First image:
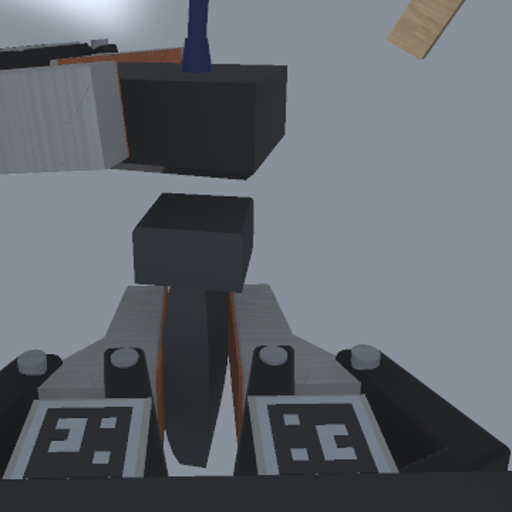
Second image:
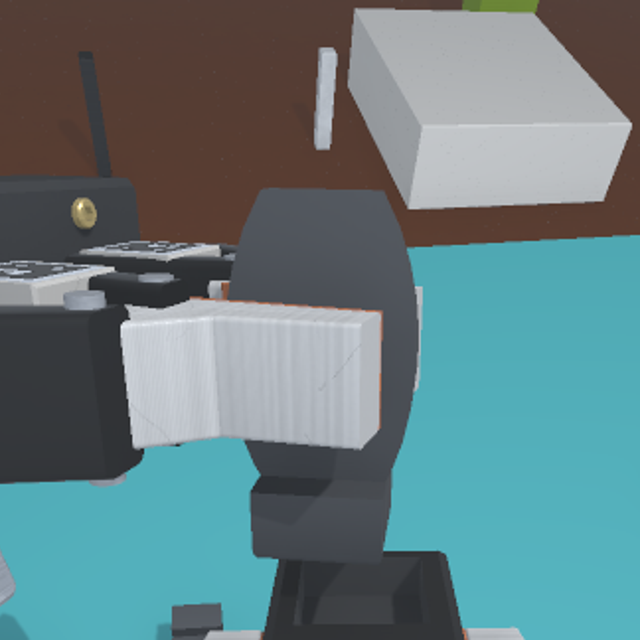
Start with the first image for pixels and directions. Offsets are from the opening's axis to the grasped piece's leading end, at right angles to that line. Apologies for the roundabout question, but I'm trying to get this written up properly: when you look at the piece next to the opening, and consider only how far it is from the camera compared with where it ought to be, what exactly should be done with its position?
Move it farther from the camera
